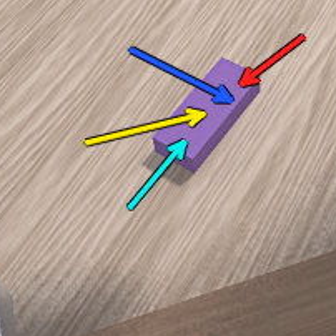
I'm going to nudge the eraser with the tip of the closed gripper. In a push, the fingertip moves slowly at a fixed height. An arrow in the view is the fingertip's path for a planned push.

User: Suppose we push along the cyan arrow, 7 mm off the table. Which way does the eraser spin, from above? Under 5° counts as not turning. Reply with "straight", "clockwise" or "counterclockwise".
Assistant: straight
